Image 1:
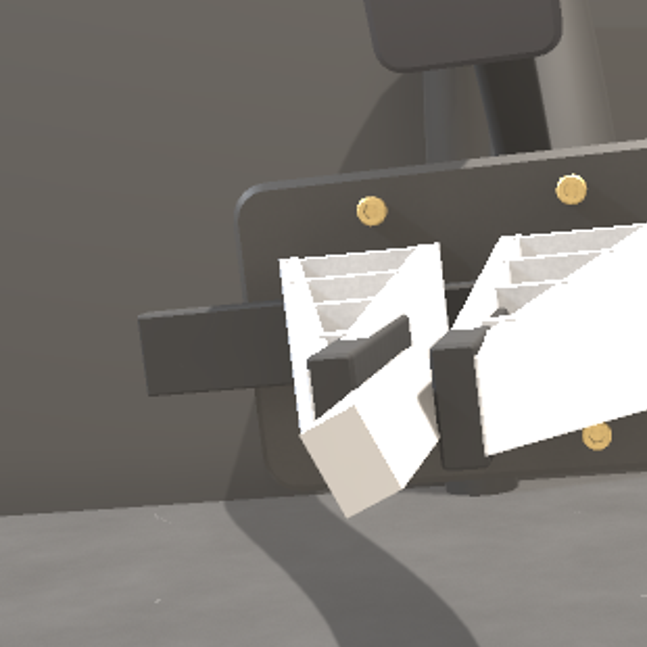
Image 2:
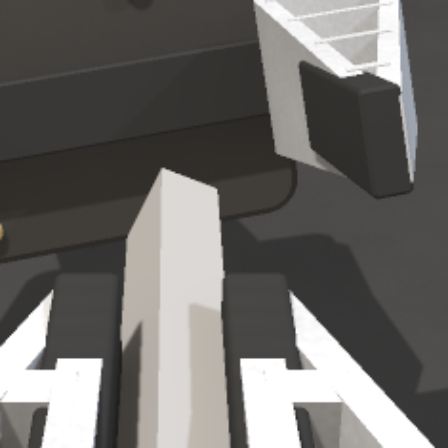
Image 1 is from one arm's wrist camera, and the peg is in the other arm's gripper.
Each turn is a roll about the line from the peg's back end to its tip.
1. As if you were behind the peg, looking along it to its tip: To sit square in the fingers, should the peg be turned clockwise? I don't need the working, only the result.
no
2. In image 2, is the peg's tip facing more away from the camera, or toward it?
away
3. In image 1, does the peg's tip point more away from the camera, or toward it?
toward
